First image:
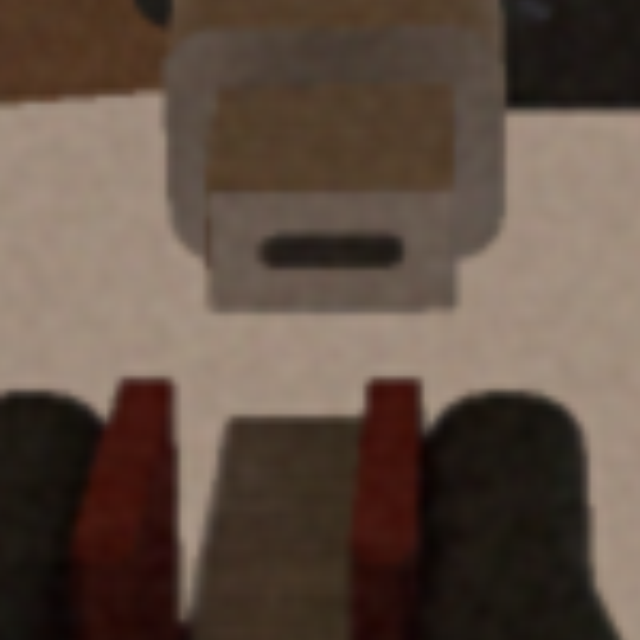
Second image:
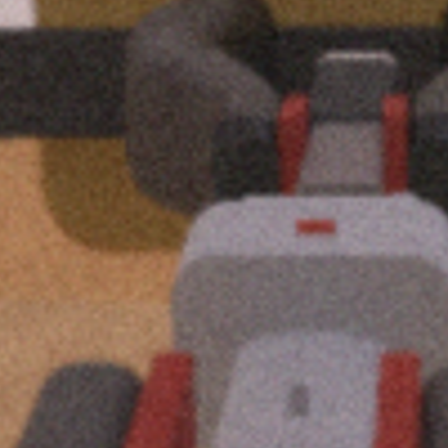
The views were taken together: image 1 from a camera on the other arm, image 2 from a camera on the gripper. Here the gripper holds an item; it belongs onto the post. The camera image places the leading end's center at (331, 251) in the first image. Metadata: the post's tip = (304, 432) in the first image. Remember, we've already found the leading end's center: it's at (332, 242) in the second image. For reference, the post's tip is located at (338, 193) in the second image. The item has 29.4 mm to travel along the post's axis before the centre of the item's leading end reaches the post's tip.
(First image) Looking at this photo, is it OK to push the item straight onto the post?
No. Swing the item's back end 3° right and 8° to the far side, pivoting on its leading end. Then guide it straight on.
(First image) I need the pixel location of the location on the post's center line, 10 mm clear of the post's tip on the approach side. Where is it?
(314, 365)
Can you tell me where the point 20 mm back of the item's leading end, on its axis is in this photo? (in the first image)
(336, 108)
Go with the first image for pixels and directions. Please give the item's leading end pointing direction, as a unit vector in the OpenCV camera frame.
[0.02, 0.50, -0.86]
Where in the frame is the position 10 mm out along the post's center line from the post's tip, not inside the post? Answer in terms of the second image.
(336, 208)
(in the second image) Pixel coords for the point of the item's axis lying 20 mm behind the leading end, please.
(319, 321)
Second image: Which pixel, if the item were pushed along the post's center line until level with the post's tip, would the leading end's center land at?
(339, 193)
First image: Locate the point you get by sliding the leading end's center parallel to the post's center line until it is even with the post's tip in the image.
(305, 431)
